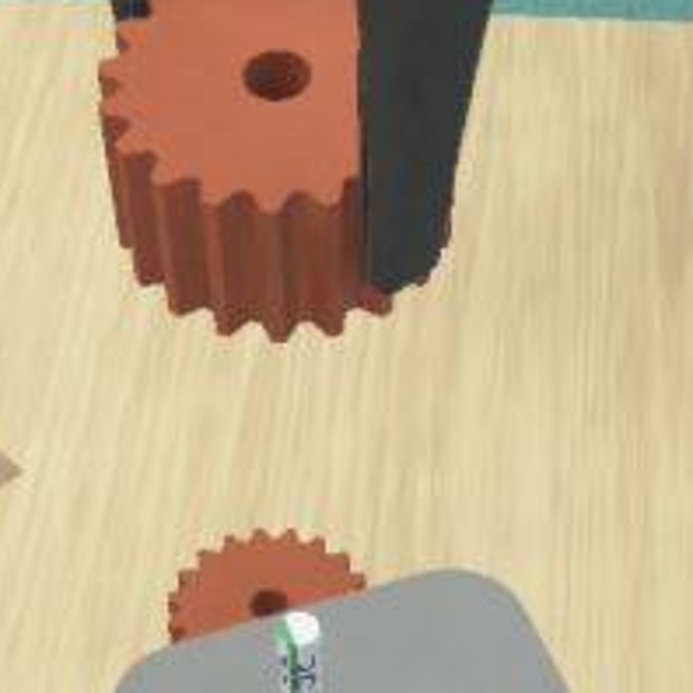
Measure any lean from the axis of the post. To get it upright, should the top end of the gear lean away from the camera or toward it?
away
